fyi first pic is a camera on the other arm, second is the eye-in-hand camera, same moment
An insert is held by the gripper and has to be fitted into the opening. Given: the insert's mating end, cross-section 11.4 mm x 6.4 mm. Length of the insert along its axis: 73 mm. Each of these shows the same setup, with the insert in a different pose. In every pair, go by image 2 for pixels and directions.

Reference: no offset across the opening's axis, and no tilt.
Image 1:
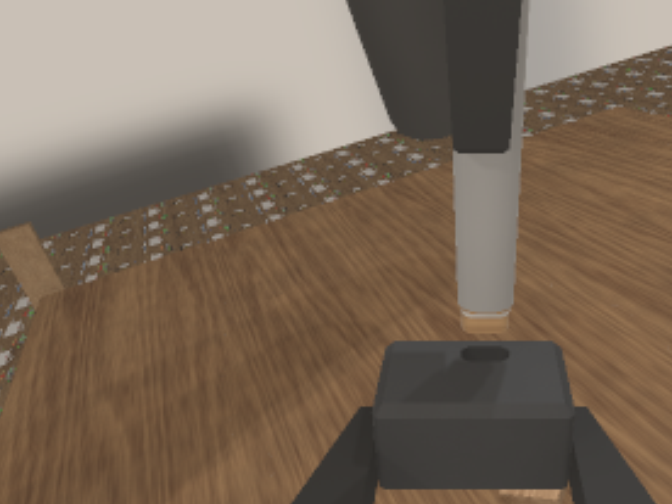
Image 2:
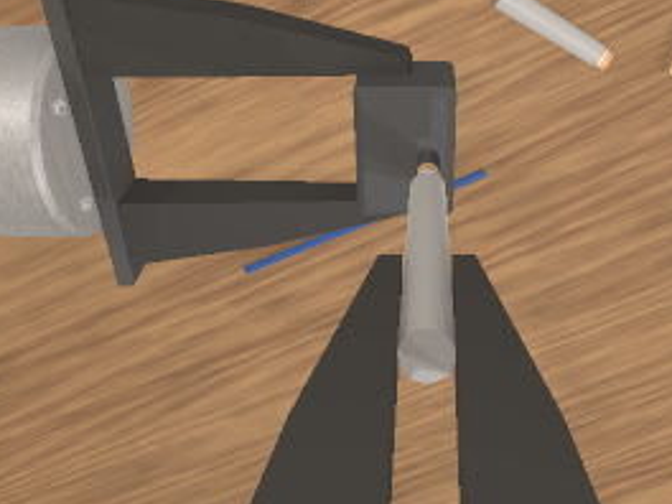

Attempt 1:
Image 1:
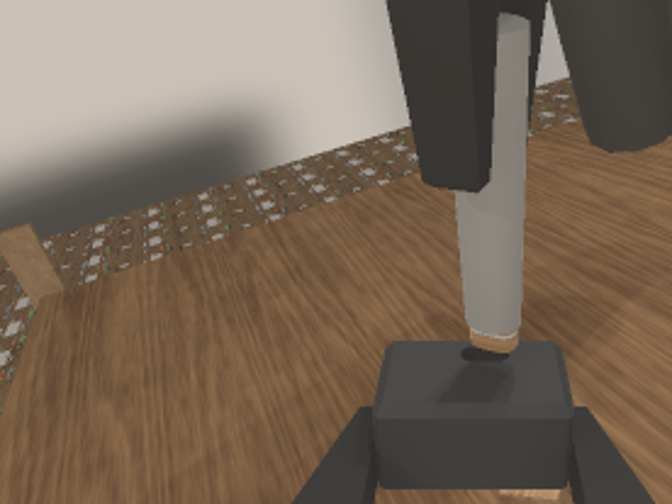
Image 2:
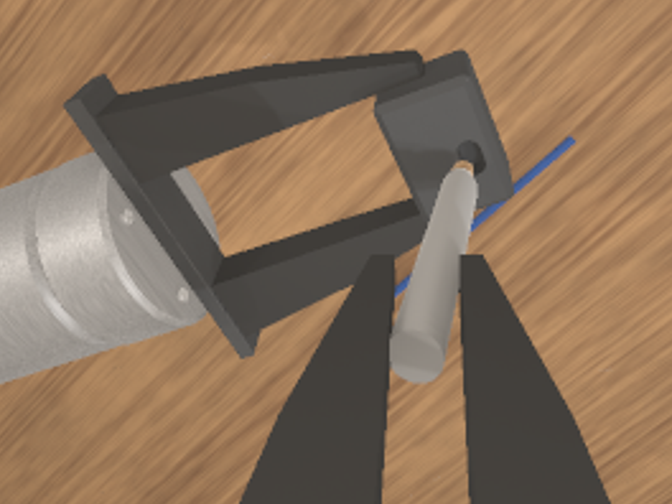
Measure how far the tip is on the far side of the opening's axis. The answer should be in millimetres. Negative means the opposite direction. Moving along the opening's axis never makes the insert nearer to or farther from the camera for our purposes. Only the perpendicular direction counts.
+2.9

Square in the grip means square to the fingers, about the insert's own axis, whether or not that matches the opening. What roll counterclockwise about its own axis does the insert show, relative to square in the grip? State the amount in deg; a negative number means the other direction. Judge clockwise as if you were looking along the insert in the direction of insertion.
0

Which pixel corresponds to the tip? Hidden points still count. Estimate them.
(463, 176)

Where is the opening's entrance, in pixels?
(471, 158)

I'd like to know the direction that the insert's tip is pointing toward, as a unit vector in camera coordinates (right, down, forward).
[0.19, -0.51, 0.84]

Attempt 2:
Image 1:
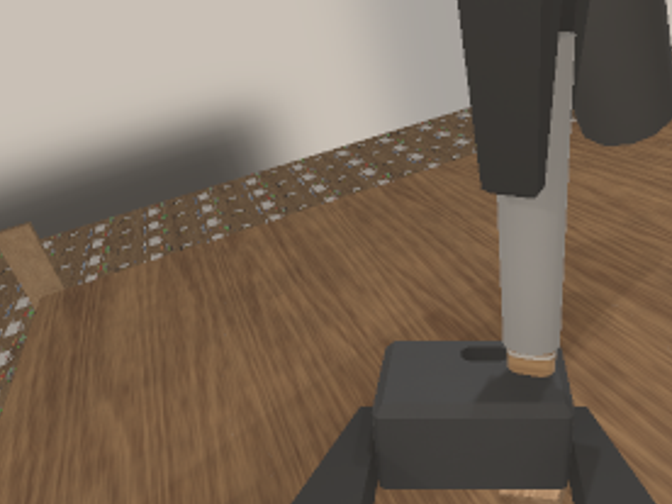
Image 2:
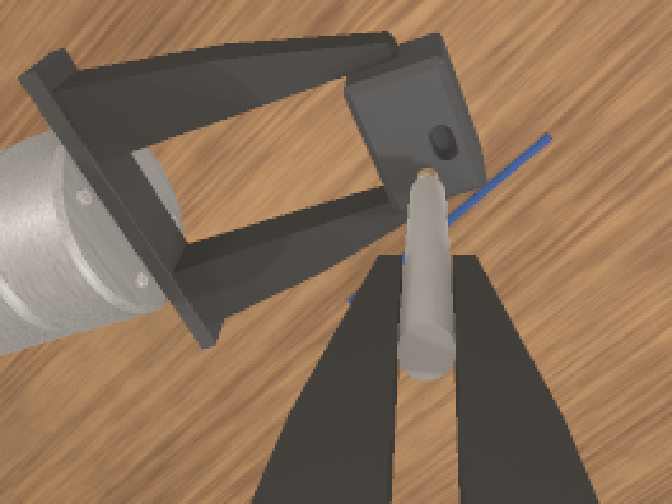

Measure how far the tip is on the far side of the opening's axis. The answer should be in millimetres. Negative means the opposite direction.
+12.7

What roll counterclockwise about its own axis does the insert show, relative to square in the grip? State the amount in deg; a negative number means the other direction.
0

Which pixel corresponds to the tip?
(427, 184)

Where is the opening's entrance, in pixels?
(443, 143)

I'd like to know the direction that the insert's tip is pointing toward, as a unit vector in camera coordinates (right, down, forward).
[0.02, -0.45, 0.89]
